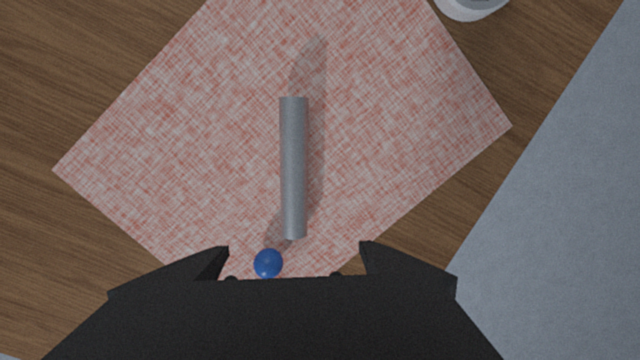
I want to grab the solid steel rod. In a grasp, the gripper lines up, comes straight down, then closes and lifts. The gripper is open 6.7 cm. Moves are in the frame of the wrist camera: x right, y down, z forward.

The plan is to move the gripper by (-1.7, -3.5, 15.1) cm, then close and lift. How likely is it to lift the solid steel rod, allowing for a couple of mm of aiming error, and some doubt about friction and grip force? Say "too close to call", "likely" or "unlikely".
too close to call

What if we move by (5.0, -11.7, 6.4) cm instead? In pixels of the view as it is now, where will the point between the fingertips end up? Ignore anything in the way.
(368, 73)

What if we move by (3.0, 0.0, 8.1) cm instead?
(340, 222)
